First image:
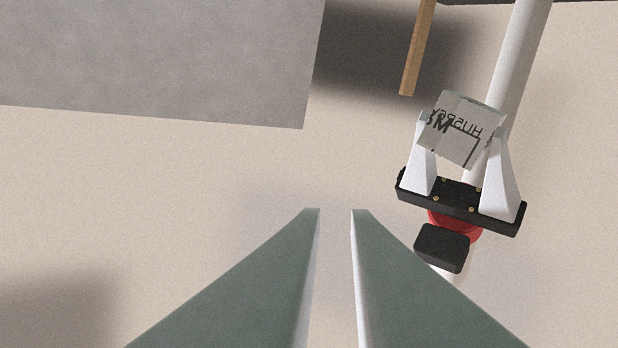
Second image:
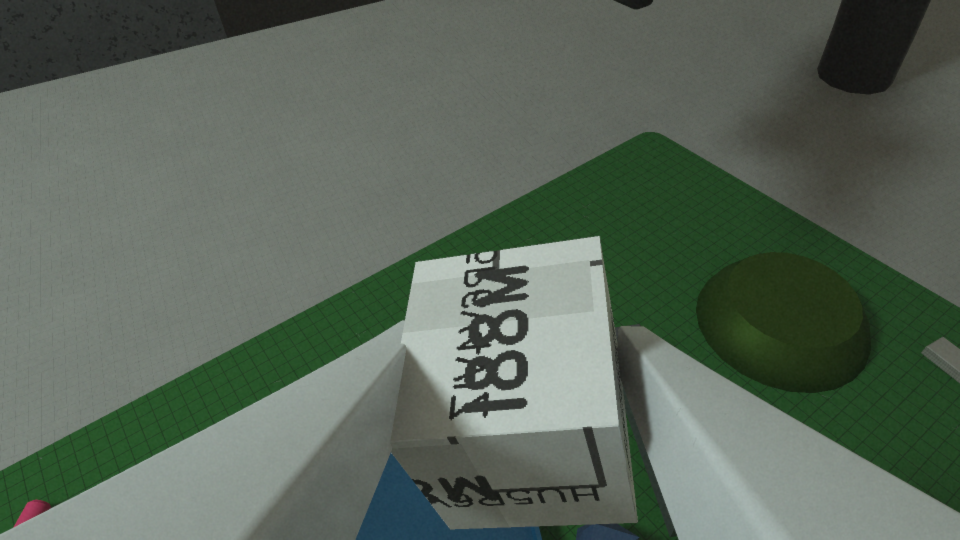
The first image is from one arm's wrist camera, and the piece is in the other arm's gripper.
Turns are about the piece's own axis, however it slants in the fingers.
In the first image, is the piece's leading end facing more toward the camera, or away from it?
toward
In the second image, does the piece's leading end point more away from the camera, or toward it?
away
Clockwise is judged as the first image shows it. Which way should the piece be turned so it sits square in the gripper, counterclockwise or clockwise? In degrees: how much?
13° counterclockwise
